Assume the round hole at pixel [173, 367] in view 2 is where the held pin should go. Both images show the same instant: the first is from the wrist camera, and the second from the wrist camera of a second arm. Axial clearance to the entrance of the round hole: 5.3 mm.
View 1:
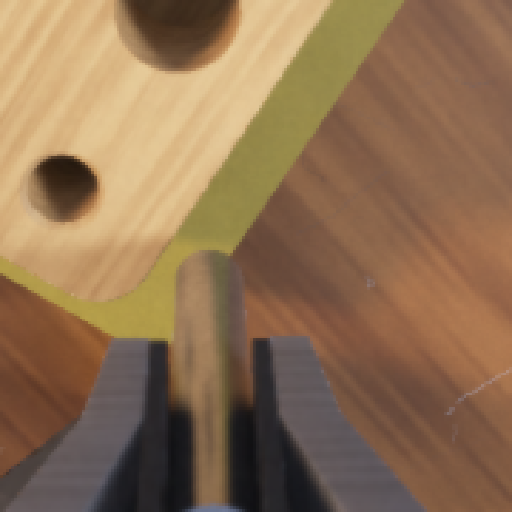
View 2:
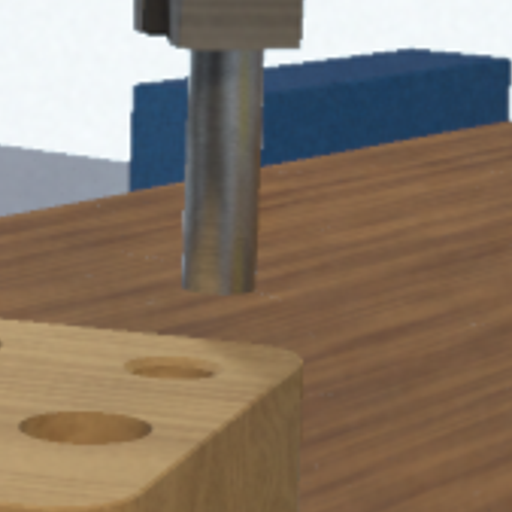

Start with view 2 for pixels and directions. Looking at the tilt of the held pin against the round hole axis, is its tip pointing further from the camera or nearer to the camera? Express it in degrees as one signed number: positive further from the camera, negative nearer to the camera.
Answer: 0.0
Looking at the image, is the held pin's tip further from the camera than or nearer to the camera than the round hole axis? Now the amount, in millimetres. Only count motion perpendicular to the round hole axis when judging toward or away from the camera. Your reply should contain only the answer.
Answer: further, 23 mm
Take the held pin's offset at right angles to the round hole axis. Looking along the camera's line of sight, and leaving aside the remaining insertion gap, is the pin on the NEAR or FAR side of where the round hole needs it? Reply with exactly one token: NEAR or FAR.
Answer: FAR
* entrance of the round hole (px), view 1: [62, 191]
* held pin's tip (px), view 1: [209, 281]
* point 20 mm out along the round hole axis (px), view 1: [44, 255]
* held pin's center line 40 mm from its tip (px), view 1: [212, 454]
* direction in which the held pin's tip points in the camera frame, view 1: [-0.01, -0.23, 0.97]
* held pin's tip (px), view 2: [218, 287]
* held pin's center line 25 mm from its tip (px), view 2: [225, 94]
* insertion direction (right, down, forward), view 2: [-0.03, 1.00, 0.07]
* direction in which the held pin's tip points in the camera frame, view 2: [-0.03, 1.00, 0.07]
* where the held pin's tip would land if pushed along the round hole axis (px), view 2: [217, 328]
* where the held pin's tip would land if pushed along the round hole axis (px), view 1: [208, 263]
